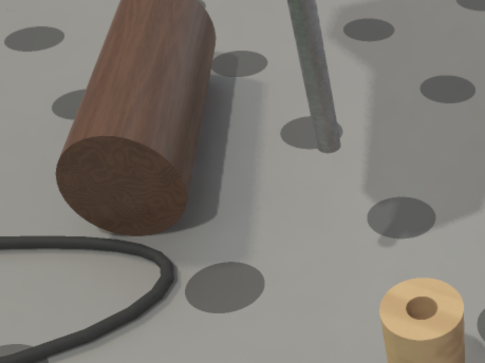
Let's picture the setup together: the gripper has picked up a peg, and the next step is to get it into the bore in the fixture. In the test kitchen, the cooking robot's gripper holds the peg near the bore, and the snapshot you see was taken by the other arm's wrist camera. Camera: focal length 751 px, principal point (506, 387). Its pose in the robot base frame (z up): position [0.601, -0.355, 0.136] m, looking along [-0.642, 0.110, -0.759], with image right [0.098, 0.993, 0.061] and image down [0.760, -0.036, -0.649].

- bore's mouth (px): (421, 307)
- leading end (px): (329, 146)
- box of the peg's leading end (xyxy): [317, 138, 340, 153]
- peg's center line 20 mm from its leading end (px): (312, 59)
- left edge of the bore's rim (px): (405, 310)
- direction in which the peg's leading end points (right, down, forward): [-0.03, 0.59, 0.80]
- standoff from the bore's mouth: 11 mm
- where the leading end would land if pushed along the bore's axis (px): (336, 185)

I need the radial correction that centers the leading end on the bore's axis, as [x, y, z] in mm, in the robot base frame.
[39.2, 18.5, -2.0]

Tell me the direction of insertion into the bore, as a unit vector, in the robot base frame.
[-0.07, 0.04, -1.00]

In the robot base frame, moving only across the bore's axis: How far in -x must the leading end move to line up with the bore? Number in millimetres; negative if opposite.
-39

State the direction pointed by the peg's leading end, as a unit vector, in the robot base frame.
[-0.07, 0.04, -1.00]

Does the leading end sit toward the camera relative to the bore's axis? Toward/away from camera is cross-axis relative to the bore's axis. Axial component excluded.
no

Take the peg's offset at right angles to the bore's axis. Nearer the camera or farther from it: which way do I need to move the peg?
Nearer the camera.

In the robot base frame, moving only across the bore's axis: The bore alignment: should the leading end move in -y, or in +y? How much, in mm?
+y, 18 mm
